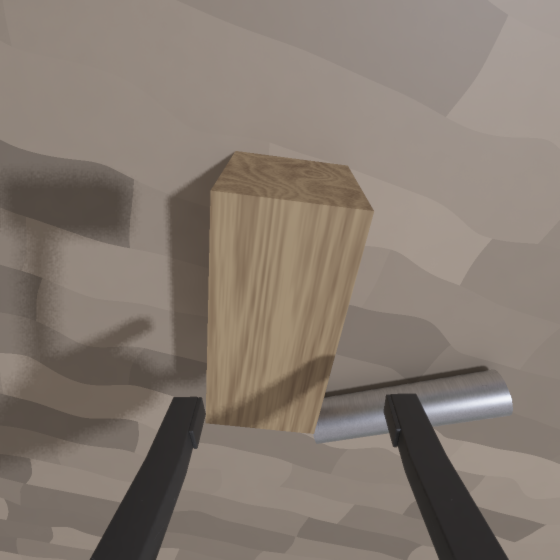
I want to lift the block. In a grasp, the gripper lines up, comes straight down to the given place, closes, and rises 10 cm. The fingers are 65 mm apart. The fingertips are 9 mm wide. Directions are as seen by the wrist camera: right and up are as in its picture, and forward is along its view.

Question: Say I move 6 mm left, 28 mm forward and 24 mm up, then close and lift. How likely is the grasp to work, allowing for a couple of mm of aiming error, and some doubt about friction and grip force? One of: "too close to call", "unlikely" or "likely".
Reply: too close to call

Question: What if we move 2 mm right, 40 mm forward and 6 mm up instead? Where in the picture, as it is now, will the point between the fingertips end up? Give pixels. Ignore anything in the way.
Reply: (293, 362)

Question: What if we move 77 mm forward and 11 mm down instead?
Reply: (288, 376)

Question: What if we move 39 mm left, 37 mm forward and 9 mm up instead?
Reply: (207, 357)

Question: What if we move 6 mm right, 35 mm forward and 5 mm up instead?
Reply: (304, 367)
